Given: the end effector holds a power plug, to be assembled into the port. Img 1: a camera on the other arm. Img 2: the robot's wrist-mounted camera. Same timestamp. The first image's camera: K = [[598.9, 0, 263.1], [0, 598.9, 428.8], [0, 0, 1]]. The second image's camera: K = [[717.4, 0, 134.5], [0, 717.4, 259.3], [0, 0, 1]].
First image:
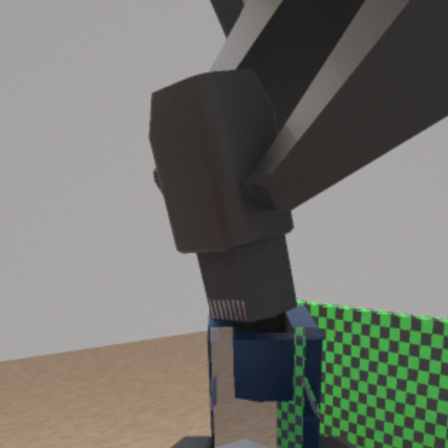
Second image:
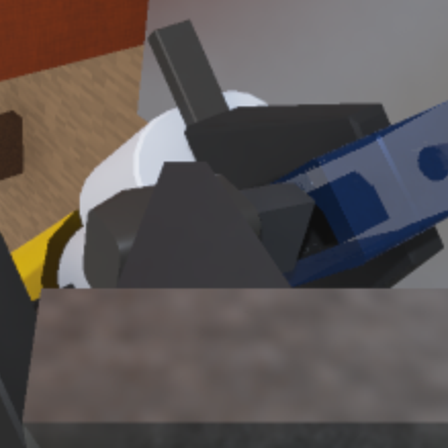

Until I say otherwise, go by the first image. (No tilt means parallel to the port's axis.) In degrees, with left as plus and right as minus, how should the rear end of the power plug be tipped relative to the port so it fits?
-11°

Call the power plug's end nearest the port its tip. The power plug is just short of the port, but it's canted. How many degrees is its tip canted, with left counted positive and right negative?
-11°

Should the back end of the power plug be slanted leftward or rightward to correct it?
It should be slanted rightward.

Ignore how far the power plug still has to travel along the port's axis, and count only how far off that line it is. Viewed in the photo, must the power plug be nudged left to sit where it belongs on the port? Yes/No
No

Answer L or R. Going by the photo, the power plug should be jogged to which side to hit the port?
R

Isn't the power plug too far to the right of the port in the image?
No
